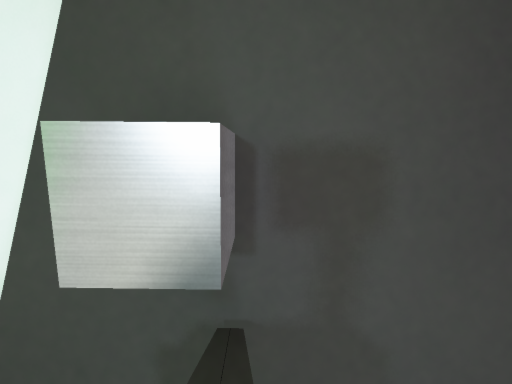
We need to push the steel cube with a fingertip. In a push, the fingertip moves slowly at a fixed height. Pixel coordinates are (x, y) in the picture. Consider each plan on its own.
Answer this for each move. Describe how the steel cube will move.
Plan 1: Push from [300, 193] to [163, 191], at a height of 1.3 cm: It slides along with almost no turn.
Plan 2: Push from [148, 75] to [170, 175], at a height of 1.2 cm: It slides along with almost no turn.
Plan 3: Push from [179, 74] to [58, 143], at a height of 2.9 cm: It slides, and turns counterclockwise by about 20° (seen from above).
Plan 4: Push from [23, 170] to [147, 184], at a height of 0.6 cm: It slides along with almost no turn.
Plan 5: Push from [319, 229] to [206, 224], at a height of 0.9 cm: It slides, and turns clockwise by about 15° (seen from above).
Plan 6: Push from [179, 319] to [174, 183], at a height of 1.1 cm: It slides along with almost no turn.
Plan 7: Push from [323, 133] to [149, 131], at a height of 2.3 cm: It slides, and turns counterclockwise by about 45° (seen from above).
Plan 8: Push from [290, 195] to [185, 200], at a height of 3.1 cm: It slides along with almost no turn.
